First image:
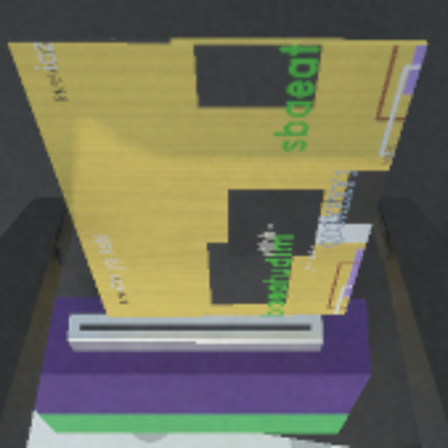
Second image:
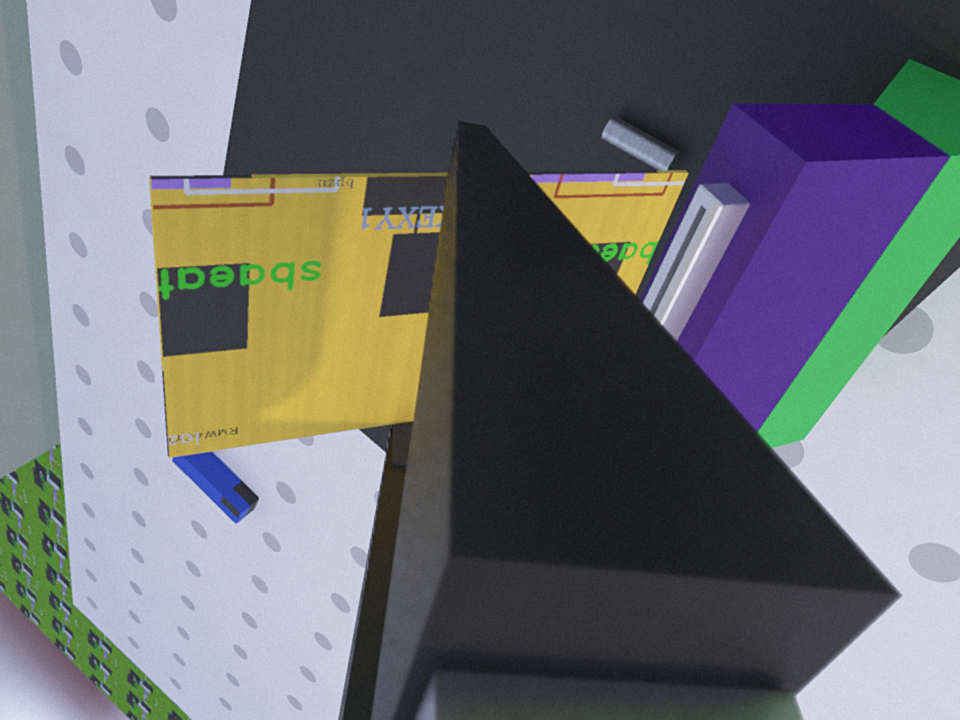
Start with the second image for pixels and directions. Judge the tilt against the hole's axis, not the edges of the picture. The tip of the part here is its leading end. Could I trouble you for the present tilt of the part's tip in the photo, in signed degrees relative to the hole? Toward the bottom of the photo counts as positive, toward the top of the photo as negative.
+2°
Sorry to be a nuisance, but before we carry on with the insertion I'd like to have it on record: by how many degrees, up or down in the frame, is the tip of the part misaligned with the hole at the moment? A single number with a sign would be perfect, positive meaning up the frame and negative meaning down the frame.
-2°
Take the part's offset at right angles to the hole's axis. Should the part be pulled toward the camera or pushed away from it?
pushed
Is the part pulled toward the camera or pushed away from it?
pulled
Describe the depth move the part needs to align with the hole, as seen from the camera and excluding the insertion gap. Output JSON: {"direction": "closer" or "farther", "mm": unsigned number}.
{"direction": "farther", "mm": 4.7}
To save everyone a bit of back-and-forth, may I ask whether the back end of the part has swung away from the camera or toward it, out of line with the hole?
Away
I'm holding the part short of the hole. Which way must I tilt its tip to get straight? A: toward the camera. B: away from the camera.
B
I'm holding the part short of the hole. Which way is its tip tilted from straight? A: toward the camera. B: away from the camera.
A
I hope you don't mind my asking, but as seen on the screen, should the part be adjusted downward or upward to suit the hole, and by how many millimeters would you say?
Downward, 5.6 mm
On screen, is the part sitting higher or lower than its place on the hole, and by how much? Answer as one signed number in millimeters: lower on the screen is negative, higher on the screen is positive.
+5.6 mm
